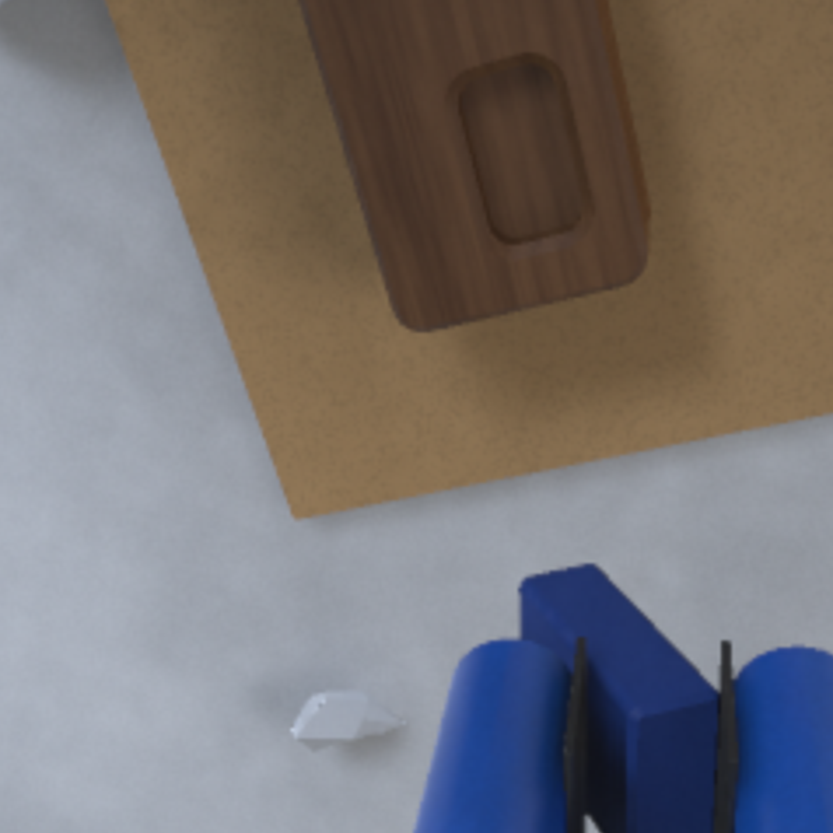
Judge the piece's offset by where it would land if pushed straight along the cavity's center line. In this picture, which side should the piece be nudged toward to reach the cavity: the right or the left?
It should be nudged toward the left.
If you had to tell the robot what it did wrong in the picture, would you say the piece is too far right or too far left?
I'd say it's too far right.
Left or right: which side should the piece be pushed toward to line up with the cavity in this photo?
left
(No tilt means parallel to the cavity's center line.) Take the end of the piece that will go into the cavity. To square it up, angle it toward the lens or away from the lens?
Toward the lens
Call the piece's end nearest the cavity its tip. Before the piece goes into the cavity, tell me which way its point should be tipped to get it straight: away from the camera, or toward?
Toward
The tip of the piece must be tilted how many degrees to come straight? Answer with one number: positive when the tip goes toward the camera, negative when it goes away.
+7°
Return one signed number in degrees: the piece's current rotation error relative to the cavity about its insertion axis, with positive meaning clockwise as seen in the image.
12
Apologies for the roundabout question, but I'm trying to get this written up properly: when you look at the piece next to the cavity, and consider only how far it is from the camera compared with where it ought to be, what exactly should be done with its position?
Move it closer to the camera
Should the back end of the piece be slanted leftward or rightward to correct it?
It should be slanted leftward.
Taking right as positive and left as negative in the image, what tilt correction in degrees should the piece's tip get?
26°
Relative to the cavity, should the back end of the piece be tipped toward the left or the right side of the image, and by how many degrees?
Toward the left side, 26 degrees
